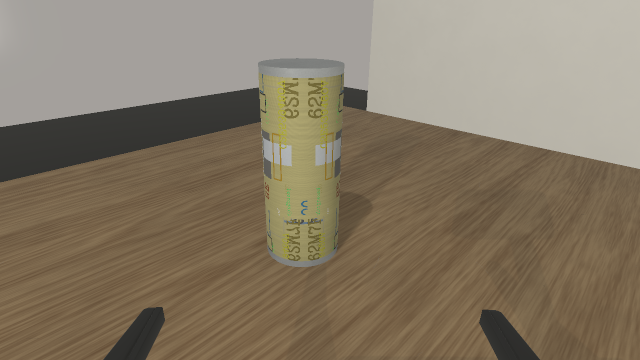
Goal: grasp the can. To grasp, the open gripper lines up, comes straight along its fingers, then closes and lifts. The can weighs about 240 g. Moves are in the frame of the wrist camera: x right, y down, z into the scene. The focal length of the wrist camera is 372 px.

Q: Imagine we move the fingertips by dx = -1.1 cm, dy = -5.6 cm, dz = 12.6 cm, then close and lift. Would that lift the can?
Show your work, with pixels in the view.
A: Open fingertips: (225, 164) and (384, 166)
Their height above the table: 6.7 cm
Way in: clear.
The fingers overlap it by 2.4 cm from their tips.
Width at the pads: 5.1 cm
Once gripped, the pads press on it about 5° from head-on.
Weight: about 240 g
Center of mass: (302, 163)
The pads can hold that.
Answer: Yes
